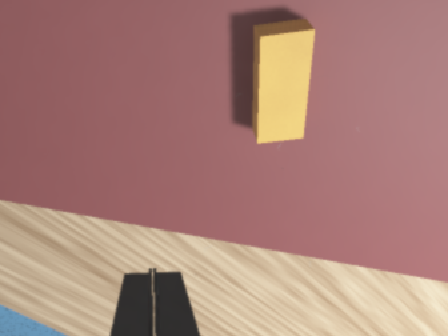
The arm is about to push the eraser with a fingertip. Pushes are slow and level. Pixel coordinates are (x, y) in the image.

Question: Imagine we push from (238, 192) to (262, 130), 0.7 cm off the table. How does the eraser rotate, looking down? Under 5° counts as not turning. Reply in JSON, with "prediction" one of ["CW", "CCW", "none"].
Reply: {"prediction": "none"}
